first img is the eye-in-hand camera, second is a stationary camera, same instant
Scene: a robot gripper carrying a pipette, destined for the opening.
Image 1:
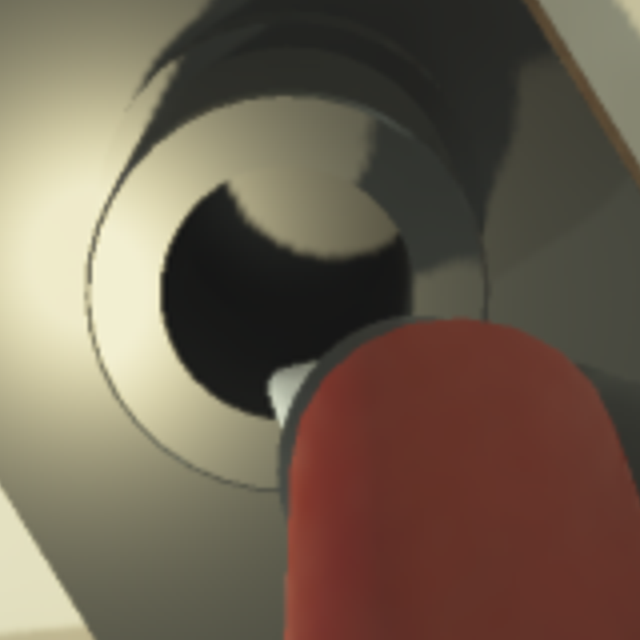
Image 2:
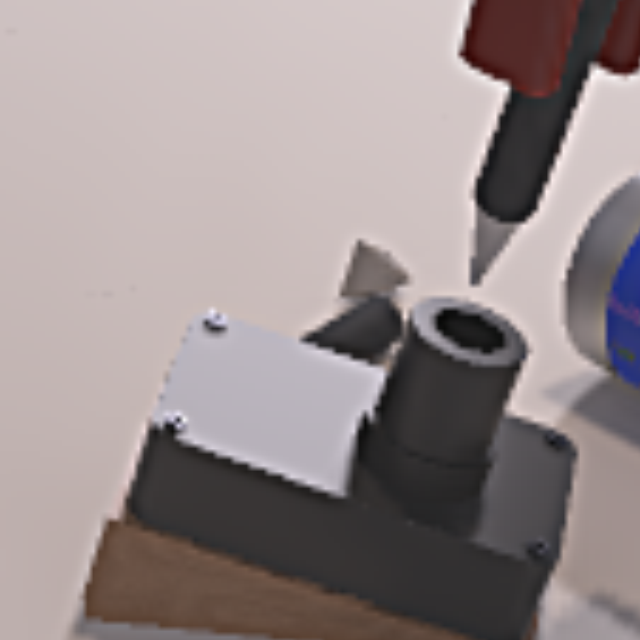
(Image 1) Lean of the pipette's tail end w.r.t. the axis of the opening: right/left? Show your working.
Tip at (286, 387)
10 mm back along its center line: (331, 413)
If it were straight, that would be at (284, 440)
The difference has a component of 46.7 px right
At about 17.88 px/mm, that's 46.7 / 17.88 = 2.6 mm
Its tail end leans asin(2.6 / 10) = 15° that way, so its tip points left
Answer: right
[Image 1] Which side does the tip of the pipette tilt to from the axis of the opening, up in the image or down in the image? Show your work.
Tip at (286, 387)
10 mm back along its center line: (331, 413)
If it were straight, that would be at (284, 440)
The difference has a component of 24.4 px up in the image
At about 17.84 px/mm, that's 24.4 / 17.84 = 1.4 mm
Its tail end leans asin(1.4 / 10) = 8° that way, so its tip points down in the image
Answer: down
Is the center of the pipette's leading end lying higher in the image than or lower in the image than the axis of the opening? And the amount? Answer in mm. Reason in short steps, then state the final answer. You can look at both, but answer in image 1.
Tip at (286, 387), opening at (286, 293)
Gap along the axis ≈ 10.3 mm
Pushed straight in, it lands at (288, 341)
Its miss has a component of 48.4 px down in the image
Scale that way ≈ 15.02 px/mm
Offset = 48.4 / 15.02 = 3.2 mm
Answer: lower, 3.2 mm
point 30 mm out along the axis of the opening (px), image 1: (280, 438)
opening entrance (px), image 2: (469, 330)
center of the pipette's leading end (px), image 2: (473, 282)
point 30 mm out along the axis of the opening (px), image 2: (516, 209)
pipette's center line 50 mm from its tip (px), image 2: (538, 109)
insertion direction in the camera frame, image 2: [-0.25, 0.77, 0.59]
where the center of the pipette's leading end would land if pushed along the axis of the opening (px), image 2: (458, 323)
